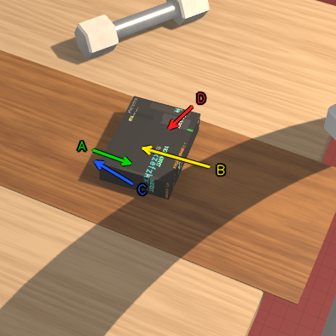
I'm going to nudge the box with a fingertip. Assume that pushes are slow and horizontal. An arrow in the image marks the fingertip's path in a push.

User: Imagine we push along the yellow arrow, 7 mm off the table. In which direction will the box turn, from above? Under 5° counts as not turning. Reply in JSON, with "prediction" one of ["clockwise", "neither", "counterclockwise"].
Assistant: {"prediction": "neither"}

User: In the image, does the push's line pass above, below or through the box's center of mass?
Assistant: Through it

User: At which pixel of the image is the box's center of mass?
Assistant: (150, 146)
